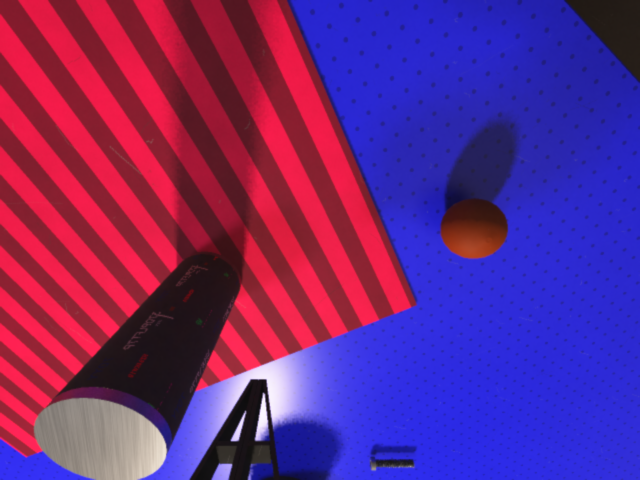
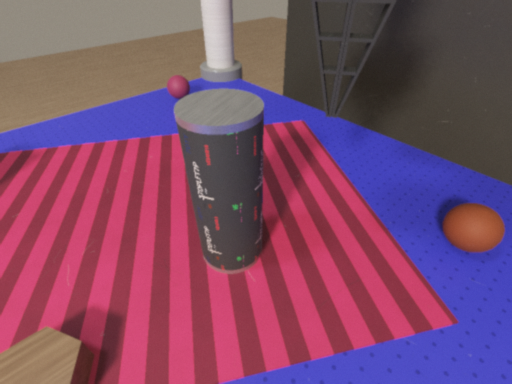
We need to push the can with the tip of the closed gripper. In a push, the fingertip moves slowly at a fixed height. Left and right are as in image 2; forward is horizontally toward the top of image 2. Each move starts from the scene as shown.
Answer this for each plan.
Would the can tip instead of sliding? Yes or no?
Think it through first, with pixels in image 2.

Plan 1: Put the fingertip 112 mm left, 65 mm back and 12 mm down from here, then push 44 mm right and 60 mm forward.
Center of mass: (227, 191)
Path: (122, 198) to (223, 136)
The push is 112 mm up, and the edge of the base is 26 mm past the center of mass.
Tipping takes table friction over about 0.2, and most tables have more.
Answer: Yes

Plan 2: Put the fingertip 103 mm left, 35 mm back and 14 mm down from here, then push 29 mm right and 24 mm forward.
Center of mass: (227, 191)
Path: (158, 165) to (213, 143)
The push is 111 mm up, and the edge of the base is 26 mm past the center of mass.
Tipping takes table friction over about 0.2, and most tables have more.
Answer: Yes
